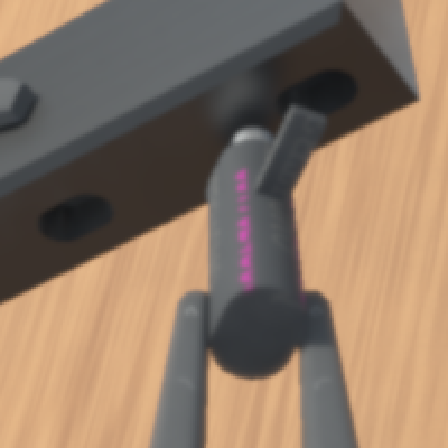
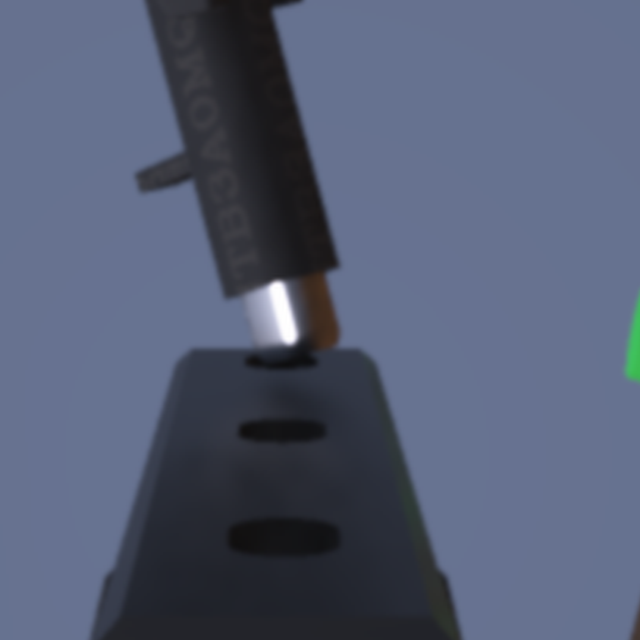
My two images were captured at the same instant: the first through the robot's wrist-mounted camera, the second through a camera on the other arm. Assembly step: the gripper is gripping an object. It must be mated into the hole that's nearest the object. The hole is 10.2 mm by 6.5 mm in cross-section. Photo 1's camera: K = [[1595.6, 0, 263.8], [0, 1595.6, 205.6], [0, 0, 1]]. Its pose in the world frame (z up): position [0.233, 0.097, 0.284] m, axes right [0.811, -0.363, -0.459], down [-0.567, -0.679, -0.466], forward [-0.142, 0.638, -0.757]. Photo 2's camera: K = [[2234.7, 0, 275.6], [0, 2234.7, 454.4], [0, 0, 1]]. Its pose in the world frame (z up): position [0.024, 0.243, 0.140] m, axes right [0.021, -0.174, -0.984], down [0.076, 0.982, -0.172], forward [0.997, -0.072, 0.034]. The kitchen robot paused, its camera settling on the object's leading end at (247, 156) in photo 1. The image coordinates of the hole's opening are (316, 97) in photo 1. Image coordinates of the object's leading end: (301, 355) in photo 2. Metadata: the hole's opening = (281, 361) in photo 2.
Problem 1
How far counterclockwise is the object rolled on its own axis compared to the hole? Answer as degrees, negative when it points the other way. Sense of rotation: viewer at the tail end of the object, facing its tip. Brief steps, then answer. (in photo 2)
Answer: Across its tip, its midline runs from (279, 361) to (323, 349)
Matched to the hole, that would run from (275, 362) to (327, 348)
So it's rolled about 34° counterclockwise
Answer: 34
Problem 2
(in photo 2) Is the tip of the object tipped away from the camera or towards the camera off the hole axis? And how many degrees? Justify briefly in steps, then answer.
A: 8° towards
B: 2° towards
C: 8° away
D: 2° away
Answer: If it were straight, the object would be seen about 82° from end-on
It's seen about 90° from end-on
Its tail end leans 90 - 82 = 8° away from the camera, so its tip points towards the camera
Answer: A
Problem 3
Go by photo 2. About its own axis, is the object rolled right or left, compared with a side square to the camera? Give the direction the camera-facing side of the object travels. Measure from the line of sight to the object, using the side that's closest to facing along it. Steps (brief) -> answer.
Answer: Across its tip, its midline runs from (279, 361) to (323, 349)
Square to the camera, that would run from (275, 362) to (327, 348)
So it's rolled about 34° right
Answer: right
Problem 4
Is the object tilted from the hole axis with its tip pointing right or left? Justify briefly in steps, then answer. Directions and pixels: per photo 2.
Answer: Tip at (301, 355)
20 mm back along its center line: (238, 121)
If it were straight, that would be at (301, 111)
The difference has a component of 63.3 px left
At about 12.2 px/mm, that's 63.3 / 12.2 = 5.2 mm
Its tail end leans asin(5.2 / 20) = 15° that way, so its tip points right
Answer: right
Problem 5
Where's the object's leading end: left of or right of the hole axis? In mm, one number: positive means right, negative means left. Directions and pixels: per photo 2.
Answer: 1.7
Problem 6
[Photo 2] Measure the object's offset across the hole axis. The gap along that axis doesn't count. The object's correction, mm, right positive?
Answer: -1.7 mm
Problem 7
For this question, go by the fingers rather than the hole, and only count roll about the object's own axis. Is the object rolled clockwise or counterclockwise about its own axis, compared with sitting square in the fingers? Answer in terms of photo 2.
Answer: clockwise
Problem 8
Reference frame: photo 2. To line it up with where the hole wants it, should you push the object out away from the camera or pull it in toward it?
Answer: Push out
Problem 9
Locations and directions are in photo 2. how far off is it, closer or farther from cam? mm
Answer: closer, 10.6 mm
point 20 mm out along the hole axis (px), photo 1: (331, 222)
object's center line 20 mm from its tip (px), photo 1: (252, 242)
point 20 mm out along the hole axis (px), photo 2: (281, 131)
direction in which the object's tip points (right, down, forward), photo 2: [0.26, 0.97, 0.04]
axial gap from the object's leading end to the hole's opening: 2.0 mm
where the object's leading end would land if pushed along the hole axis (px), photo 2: (301, 379)
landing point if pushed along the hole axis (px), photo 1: (246, 144)
